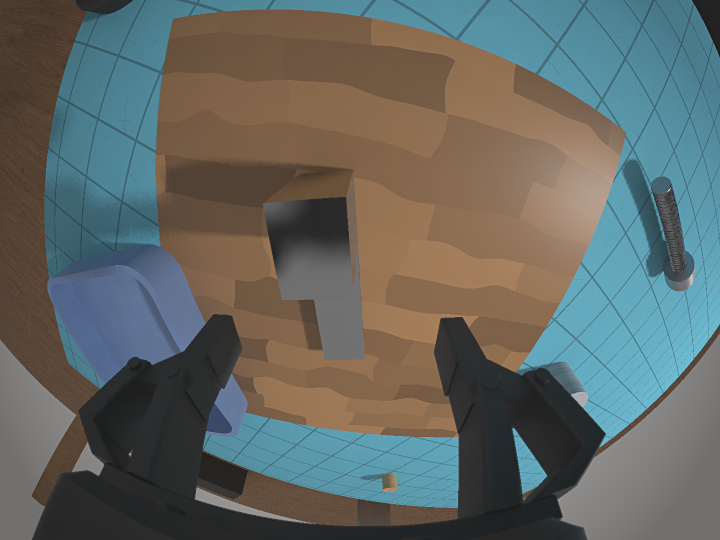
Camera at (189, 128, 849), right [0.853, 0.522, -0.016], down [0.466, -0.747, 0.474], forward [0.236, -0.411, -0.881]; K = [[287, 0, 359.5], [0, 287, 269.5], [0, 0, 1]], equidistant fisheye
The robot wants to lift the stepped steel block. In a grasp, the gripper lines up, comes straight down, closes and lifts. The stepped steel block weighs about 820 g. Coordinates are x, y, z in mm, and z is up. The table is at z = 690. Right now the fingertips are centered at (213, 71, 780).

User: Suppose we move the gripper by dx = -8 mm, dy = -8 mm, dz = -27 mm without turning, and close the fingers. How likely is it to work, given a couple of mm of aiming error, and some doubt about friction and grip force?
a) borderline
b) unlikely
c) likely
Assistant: a

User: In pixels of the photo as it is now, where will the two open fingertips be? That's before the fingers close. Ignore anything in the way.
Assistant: (238, 295) and (396, 297)
